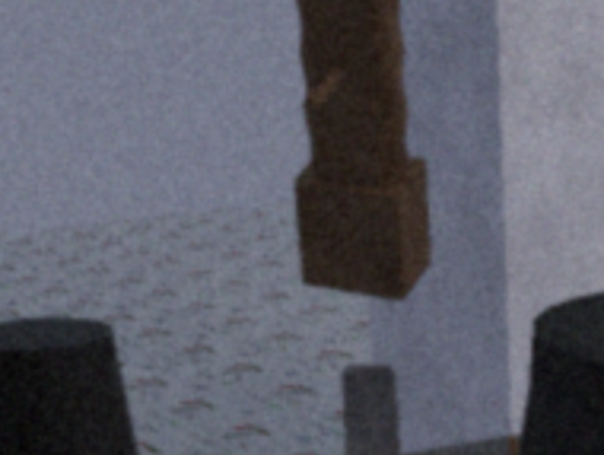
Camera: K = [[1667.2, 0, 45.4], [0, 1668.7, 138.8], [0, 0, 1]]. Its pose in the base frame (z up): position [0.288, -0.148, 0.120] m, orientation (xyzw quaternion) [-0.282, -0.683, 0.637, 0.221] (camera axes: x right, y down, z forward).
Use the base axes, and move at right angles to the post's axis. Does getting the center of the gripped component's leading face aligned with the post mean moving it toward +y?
yes

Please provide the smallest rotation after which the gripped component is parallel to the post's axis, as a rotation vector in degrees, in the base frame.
[11, -17, 0]
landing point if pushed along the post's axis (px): [370, 356]
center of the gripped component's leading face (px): [366, 274]
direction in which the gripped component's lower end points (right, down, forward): [0.14, 0.90, 0.42]

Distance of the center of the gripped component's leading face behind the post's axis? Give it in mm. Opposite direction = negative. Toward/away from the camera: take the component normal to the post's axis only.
+3.9

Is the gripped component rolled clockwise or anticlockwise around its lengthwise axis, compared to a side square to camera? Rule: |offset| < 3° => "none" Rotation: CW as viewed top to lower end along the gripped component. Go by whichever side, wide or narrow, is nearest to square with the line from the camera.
clockwise

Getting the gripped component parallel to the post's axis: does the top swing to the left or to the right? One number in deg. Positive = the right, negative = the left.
+1

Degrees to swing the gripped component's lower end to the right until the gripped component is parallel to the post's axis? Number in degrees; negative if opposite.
-1
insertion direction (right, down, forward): [0.06, 0.99, 0.09]

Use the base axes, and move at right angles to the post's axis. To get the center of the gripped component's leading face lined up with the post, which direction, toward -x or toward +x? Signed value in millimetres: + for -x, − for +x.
-3.1

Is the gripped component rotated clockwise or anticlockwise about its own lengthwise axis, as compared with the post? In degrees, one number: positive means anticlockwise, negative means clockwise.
-18

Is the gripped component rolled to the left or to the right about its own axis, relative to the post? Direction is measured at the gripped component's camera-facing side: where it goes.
left
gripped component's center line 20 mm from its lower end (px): [356, 121]

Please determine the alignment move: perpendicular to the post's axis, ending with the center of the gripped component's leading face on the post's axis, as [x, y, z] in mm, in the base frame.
[3.1, 2.3, 0.0]

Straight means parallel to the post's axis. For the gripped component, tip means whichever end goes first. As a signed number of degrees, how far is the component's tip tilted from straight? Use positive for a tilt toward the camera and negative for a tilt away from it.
-20°
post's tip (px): [369, 364]
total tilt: 20°
